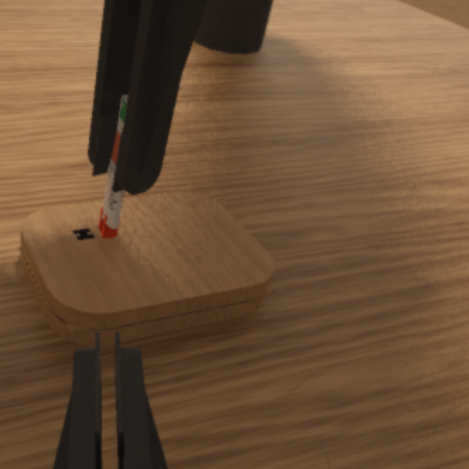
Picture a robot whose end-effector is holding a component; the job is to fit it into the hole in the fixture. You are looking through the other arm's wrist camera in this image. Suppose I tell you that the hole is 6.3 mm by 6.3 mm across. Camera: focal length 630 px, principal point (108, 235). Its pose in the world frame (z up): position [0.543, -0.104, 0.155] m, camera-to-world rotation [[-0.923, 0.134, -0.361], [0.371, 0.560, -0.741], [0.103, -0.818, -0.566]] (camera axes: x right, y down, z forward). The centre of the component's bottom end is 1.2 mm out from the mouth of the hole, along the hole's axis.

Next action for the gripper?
Swing the component's top 2.3° left and 4.6° farther from the camera, pivoting on its bottom. Twist it 3.7° counterclockwise, as seen from its top. Move the component 8.4 mm left. Then slide it straight in.
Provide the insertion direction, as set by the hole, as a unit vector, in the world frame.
[0.00, 0.00, -1.00]
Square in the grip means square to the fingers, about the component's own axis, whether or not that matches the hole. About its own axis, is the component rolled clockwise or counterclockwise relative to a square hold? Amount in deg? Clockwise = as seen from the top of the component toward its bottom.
Can't tell exactly from this view: somewhere between 50.0° clockwise and 12.0° clockwise. I'd look again from closer, or from another side.
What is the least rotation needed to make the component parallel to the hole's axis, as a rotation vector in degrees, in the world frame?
[5, 0, 0]
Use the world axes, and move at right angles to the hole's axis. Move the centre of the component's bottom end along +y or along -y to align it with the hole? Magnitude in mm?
-y, 3.4 mm
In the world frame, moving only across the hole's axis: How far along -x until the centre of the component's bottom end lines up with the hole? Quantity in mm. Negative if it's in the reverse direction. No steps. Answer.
-7.6
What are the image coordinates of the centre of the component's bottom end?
(107, 233)
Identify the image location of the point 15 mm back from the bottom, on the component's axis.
(113, 200)
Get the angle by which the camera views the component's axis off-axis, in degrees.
51.2°
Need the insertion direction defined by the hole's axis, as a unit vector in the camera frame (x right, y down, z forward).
[-0.10, 0.82, 0.57]
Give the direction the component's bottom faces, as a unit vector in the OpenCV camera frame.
[-0.14, 0.76, 0.63]
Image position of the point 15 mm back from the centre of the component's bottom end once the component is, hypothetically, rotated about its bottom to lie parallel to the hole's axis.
(111, 198)
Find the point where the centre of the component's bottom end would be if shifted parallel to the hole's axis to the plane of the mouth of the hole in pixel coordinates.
(106, 236)
